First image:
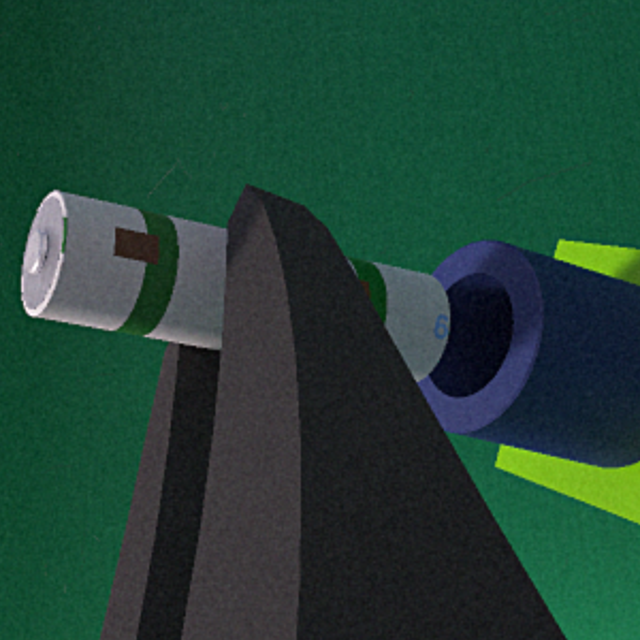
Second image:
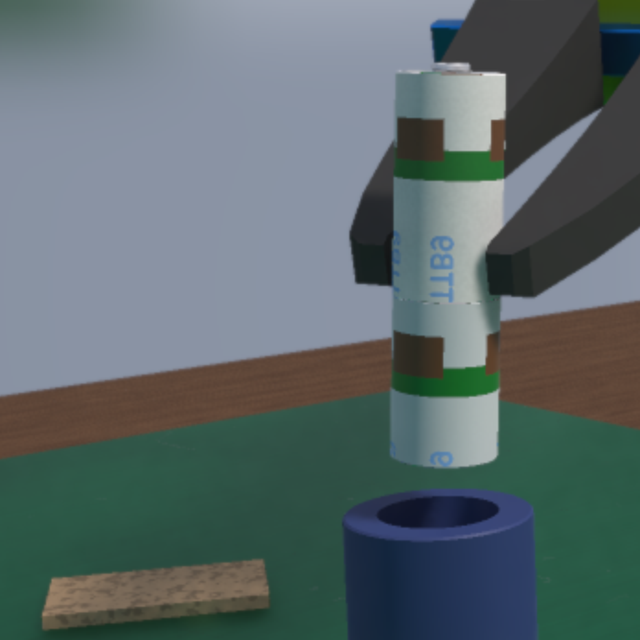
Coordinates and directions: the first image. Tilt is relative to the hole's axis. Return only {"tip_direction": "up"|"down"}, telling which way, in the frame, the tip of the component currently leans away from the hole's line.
{"tip_direction": "up"}
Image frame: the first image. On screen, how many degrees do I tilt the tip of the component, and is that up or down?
3°, down
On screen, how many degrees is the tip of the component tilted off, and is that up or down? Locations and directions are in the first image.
3°, up
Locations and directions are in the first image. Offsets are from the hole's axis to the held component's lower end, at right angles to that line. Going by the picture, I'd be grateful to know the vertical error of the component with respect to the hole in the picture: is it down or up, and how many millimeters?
Down, 1.3 mm
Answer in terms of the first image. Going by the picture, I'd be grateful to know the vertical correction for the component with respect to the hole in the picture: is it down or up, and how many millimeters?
Up, 1.3 mm
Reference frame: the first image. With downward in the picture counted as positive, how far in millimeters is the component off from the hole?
+1.3 mm
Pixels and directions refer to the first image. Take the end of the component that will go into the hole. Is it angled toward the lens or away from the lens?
Toward the lens
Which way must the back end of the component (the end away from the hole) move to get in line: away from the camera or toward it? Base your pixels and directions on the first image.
Toward it
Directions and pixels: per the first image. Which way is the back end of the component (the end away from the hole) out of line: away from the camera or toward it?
Away from the camera
